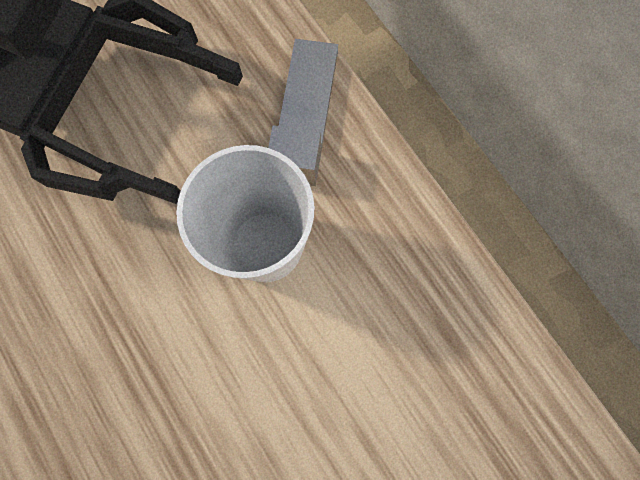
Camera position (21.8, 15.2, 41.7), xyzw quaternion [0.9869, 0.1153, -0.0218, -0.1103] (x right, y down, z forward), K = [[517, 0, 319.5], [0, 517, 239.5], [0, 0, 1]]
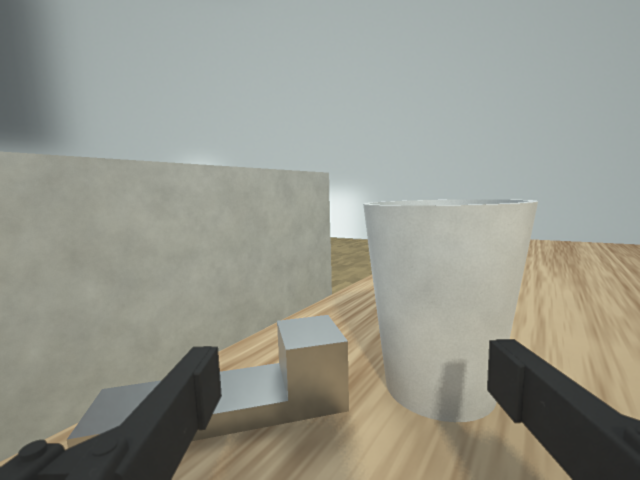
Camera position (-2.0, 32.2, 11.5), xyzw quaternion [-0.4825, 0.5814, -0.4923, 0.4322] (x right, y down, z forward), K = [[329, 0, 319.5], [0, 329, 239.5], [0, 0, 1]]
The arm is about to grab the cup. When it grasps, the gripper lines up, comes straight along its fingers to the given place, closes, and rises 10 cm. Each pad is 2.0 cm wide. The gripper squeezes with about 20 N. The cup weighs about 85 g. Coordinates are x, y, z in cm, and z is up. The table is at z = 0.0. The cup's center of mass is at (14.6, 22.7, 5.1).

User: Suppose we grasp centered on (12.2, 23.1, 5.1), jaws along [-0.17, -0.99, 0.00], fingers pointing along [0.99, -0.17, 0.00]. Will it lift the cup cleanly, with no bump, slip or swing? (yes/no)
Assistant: no
